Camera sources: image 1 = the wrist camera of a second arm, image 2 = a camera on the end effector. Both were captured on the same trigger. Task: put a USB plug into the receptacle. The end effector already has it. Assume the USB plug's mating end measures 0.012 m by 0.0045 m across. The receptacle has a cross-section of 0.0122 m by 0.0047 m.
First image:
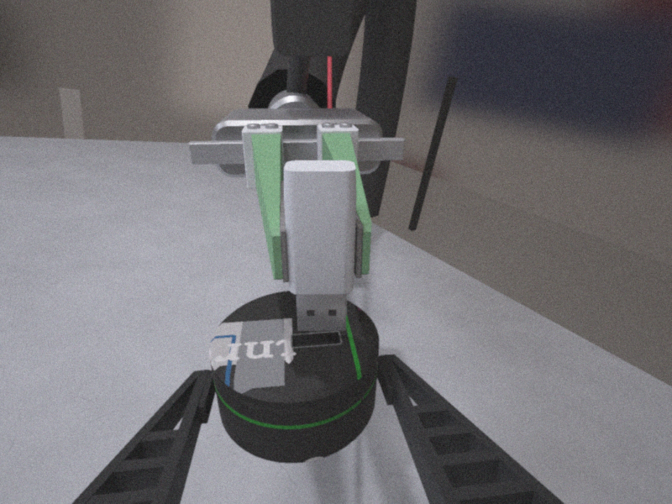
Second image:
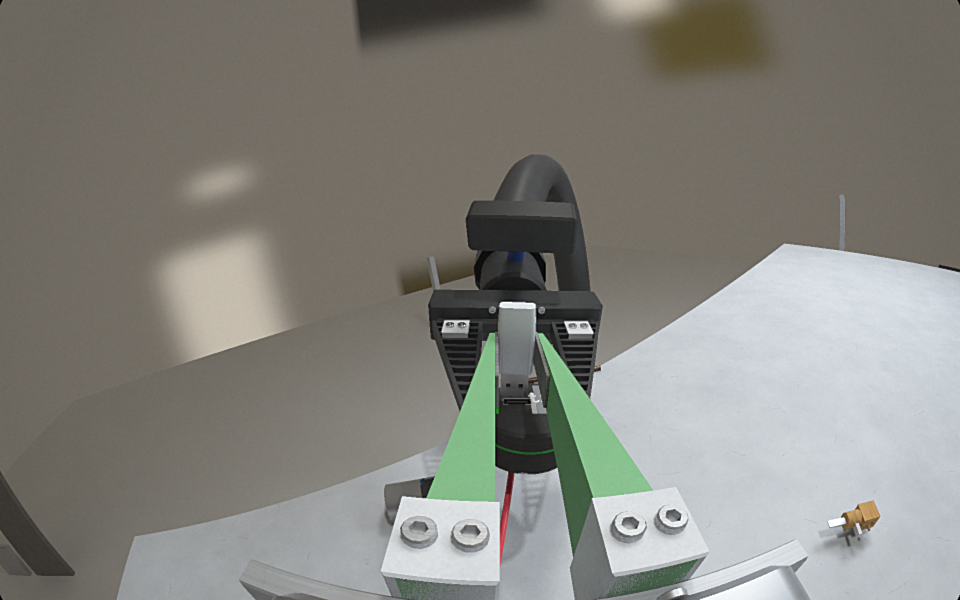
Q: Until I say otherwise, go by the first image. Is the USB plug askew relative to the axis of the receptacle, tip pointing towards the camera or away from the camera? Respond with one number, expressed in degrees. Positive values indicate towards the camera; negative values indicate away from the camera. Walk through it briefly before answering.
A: If it were straight, the USB plug would be seen about 53° from end-on
It's seen about 52° from end-on
Its rear end leans 53 - 52 = 1° towards the camera, so its tip points away from the camera
So: -1
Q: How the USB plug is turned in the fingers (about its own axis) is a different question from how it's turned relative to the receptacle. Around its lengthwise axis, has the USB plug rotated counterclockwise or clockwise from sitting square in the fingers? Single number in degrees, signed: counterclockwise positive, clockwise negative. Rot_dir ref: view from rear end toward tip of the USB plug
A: -6
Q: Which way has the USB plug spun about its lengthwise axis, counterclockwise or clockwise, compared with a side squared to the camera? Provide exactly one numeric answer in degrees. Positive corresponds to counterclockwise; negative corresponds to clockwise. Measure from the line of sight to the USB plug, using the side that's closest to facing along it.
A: -1
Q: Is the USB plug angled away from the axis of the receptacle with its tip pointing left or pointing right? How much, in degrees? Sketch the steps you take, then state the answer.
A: Tip at (321, 325)
30 mm back along its center line: (320, 215)
If it were straight, that would be at (320, 214)
The difference has a component of 0.1 px right
At about 4.57 px/mm, that's 0.1 / 4.57 = 0.0 mm
Its rear end leans asin(0.0 / 30) = 0° that way
So: 0°
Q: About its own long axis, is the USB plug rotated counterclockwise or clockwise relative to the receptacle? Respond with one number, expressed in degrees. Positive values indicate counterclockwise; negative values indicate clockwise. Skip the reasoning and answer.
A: -6
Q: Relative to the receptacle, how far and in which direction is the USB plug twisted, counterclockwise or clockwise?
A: It's twisted 6° clockwise.
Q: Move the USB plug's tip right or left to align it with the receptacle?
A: left
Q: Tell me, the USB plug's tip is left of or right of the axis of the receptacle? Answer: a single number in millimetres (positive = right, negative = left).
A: +1.6
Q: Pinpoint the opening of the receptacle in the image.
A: (316, 339)
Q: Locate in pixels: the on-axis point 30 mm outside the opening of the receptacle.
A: (313, 232)
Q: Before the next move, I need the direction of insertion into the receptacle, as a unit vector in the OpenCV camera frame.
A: [0.00, 0.90, 0.44]
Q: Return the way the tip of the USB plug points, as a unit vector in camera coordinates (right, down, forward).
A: [-0.01, 0.89, 0.45]
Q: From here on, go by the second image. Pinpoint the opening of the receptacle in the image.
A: (517, 401)
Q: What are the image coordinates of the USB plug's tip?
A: (514, 394)
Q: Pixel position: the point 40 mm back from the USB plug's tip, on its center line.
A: (517, 307)
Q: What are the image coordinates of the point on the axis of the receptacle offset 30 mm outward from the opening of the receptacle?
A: (520, 340)
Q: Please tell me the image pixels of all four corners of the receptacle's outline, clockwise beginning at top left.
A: (503, 398), (530, 398), (531, 404), (503, 404)
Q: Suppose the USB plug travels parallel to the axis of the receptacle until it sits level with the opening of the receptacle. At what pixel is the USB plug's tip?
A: (513, 401)
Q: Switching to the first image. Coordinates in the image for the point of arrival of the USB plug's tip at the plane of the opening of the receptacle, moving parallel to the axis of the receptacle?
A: (322, 338)
